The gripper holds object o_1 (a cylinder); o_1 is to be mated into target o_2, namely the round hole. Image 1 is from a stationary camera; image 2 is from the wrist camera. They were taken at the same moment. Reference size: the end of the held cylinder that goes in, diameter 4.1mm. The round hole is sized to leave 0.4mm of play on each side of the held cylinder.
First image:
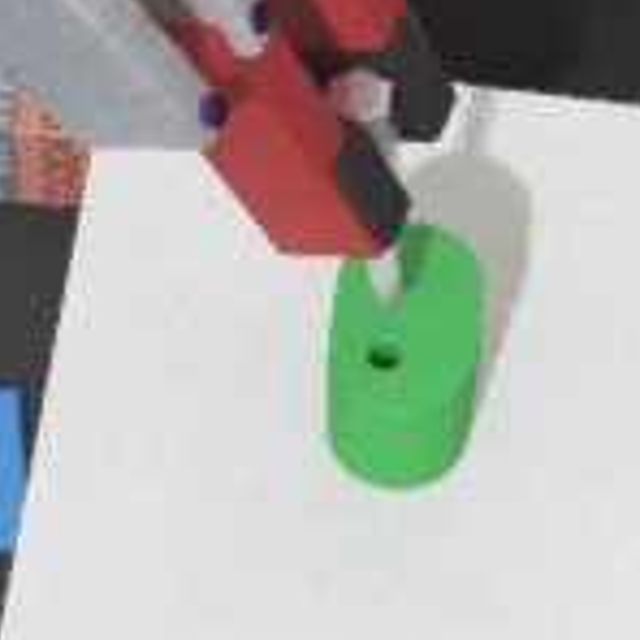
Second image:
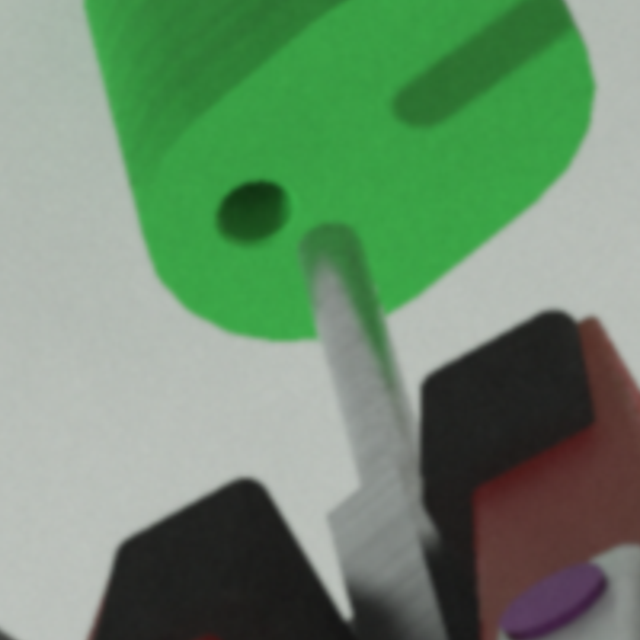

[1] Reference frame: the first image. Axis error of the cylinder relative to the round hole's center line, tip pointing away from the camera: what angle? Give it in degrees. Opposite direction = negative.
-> -3
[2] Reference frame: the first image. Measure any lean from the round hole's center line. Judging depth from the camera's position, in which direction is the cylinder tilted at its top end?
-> Away from the camera's position
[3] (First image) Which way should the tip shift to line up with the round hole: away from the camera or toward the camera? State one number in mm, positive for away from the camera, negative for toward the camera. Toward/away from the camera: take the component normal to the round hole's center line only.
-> -4
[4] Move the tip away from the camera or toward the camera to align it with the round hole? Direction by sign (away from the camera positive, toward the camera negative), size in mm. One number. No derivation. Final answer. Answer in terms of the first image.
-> -4
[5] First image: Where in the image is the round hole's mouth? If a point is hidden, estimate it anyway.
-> (383, 354)
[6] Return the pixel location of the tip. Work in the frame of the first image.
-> (389, 303)
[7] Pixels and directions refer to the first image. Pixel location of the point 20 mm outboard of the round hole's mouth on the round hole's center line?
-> (387, 283)
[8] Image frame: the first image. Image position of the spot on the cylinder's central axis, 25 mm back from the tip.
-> (373, 203)
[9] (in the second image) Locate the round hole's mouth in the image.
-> (256, 213)
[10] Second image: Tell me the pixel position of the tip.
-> (329, 250)
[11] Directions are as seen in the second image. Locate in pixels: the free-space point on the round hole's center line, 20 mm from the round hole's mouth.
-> (320, 424)
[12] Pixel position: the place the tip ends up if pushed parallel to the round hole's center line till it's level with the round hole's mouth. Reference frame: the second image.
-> (305, 175)
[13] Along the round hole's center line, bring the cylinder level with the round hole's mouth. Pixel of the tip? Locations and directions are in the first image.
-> (387, 330)
